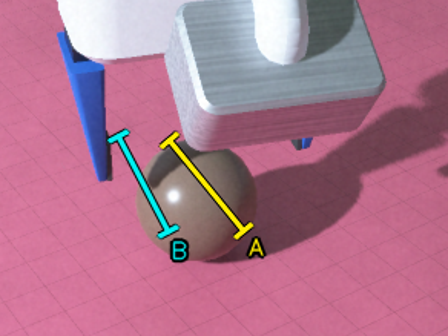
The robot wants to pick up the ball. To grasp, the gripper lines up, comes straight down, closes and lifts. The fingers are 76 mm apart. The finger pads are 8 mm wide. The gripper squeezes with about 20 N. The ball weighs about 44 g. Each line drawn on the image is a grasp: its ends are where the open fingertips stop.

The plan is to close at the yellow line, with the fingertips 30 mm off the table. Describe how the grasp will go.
It's held firmly, and lifts cleanly.
